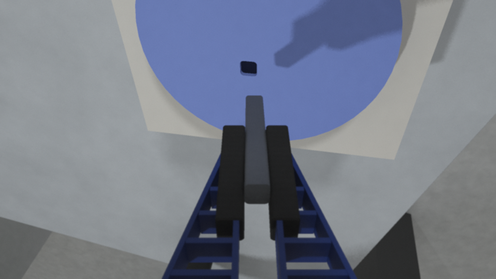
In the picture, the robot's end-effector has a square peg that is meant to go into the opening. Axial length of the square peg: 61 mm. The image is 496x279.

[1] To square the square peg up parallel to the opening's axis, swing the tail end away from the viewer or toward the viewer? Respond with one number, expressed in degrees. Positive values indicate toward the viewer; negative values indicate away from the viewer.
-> -15

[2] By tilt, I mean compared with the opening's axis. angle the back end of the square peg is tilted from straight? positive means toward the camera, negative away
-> +15°

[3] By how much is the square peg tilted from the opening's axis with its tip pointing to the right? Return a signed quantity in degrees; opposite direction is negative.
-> -7

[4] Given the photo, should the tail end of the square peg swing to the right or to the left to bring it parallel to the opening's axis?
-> Left

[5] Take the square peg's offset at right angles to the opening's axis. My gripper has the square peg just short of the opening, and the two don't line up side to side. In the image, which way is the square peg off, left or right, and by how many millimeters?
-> Right, 7.2 mm

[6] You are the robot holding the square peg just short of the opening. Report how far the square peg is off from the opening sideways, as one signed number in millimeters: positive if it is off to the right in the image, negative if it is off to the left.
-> +7.2 mm
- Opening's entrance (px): [248, 68]
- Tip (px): [254, 103]
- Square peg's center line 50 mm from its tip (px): [256, 171]
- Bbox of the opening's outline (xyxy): [239, 60, 257, 76]
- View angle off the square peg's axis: 26 degrees
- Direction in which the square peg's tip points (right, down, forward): [0.00, -0.52, 0.85]
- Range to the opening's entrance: 18.3 cm
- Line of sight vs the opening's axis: 35 degrees
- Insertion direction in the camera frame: [0.19, -0.68, 0.71]
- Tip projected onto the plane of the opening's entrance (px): [263, 70]
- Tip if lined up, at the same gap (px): [237, 100]
